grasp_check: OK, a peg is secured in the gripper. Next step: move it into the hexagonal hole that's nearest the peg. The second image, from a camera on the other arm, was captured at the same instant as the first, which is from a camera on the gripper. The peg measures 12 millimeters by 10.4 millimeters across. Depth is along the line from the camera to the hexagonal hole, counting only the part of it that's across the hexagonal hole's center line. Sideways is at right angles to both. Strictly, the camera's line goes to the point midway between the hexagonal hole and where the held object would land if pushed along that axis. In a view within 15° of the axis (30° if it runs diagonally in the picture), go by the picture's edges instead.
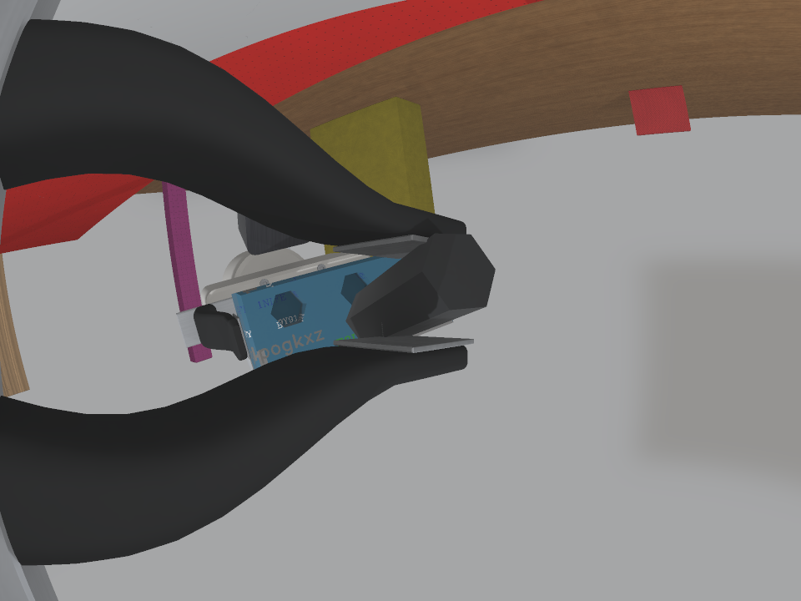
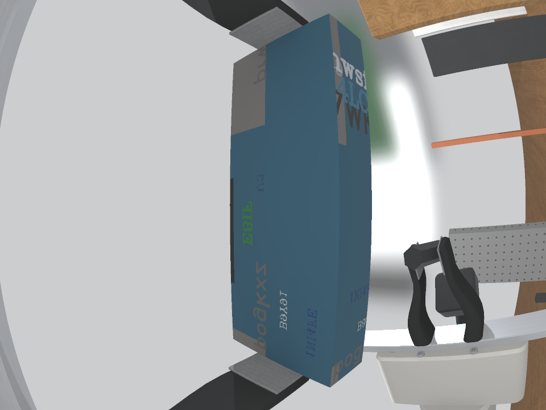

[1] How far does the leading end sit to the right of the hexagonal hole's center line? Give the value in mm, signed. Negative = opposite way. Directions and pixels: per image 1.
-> -0.7
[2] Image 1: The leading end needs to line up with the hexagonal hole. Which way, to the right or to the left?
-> Right
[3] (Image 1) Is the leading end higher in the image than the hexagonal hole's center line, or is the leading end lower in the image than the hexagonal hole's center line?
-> Lower
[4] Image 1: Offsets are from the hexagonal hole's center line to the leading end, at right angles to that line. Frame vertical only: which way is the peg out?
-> Toward the bottom
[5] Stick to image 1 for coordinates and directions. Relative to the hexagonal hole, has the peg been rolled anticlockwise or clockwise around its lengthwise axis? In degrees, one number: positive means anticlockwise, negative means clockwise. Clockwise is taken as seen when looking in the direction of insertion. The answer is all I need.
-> -12
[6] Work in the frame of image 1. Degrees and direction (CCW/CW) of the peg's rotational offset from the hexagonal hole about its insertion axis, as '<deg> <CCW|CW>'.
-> 12 CW
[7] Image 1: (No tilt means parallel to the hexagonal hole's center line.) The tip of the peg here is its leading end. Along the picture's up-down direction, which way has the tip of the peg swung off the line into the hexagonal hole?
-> Downward
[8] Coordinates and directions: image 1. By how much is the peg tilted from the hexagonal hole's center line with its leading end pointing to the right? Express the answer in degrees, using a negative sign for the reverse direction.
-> 4
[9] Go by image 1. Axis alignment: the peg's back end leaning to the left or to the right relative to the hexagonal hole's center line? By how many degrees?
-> 4° left
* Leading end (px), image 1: [374, 318]
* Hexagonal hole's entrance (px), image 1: [288, 308]
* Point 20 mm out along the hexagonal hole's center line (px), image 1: [304, 309]
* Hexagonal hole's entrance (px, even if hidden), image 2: [336, 295]
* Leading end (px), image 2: [412, 258]
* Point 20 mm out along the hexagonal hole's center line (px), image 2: [369, 280]
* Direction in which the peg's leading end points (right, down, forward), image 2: [-0.86, 0.00, -0.50]
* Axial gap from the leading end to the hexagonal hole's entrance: 71.3 mm
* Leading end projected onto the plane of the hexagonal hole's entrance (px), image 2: [332, 298]
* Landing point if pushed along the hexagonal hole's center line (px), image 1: [286, 312]
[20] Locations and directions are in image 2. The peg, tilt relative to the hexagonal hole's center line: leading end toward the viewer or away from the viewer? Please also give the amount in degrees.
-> 12° away
